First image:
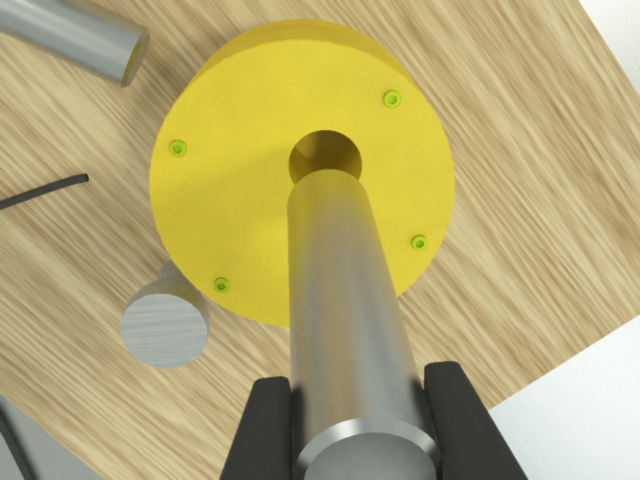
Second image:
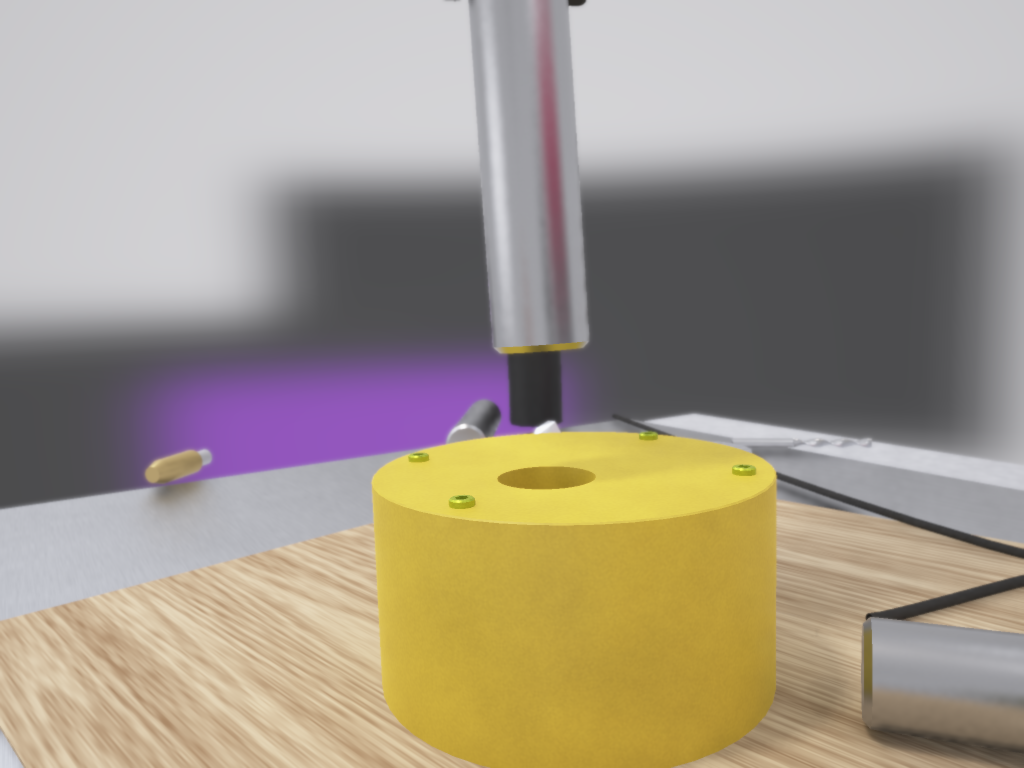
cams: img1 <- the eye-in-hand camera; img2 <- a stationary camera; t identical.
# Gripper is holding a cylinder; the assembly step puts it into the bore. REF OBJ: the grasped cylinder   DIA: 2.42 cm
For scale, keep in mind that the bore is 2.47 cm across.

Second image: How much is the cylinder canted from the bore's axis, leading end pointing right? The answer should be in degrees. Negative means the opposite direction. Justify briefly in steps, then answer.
Leading end at x=541, y=350
50 mm back along its center line: x=527, y=146
If it were straight, that would be at x=535, y=143
The difference has a component of 7.9 px left
At about 4.11 px/mm, that's 7.9 / 4.11 = 1.9 mm
Its tail end leans asin(1.9 / 50) = 2° that way, so its leading end points right
Answer: 2
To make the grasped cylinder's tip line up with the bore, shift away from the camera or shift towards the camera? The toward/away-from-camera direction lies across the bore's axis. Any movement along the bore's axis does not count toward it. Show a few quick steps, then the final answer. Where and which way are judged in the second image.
The second image: leading end at x=541, y=350, bore at x=546, y=477
The first image: leading end at x=328, y=206, bore at x=325, y=166
Let g be the gap along the axis, d the offset away from the second image's camera, and s the offset to the right in the second image
s ≈ -0.3 mm
In the second image it looks 31.3 mm out along the axis: 0.97 g + 0.23 d = 31.3
In the first image it looks 11.7 mm out along the axis: 0.3 g + 0.94 d - 0.17 s = 11.7
Solving: g = 31.7 mm, d = 2.3 mm
Answer: towards
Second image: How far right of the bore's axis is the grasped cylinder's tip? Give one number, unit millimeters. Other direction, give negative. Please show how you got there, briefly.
Leading end at x=541, y=350, bore at x=546, y=477
Gap along the axis ≈ 31.7 mm
Pushed straight in, it lands at x=545, y=475
Its miss has a component of 1.4 px left
Scale that way ≈ 3.98 px/mm
Offset = 1.4 / 3.98 = 0.4 mm
Answer: -0.4
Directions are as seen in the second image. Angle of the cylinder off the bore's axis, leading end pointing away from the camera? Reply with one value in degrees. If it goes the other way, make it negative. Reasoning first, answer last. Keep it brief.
Leading end at x=541, y=350
50 mm back along its center line: x=527, y=146
If it were straight, that would be at x=535, y=143
The difference has a component of 1.6 px away from the camera
At about 0.74 px/mm, that's 1.6 / 0.74 = 2.2 mm
Its tail end leans asin(2.2 / 50) = 3° that way, so its leading end points towards the camera
Answer: -3
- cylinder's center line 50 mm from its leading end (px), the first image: x=341, y=291
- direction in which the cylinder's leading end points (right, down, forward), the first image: [-0.05, -0.44, 0.90]
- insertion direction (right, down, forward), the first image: [-0.02, -0.40, 0.92]
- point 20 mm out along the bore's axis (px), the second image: x=544, y=397
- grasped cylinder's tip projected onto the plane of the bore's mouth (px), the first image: x=325, y=172
